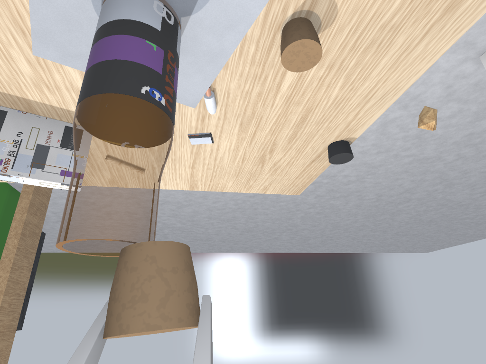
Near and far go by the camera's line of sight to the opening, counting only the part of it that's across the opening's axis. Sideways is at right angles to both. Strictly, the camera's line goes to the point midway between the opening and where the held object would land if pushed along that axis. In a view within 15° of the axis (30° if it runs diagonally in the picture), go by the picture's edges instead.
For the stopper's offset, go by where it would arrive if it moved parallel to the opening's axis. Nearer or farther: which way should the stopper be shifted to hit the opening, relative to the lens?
Farther
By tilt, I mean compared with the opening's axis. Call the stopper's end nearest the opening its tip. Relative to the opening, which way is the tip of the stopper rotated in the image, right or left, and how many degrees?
Left, 3.2 degrees
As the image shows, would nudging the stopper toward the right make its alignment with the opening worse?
Yes
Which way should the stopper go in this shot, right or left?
It should go left.
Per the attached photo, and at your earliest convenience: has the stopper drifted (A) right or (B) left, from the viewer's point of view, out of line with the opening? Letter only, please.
A
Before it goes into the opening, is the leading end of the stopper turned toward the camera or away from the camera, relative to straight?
away
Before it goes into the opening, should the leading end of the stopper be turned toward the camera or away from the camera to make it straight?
toward
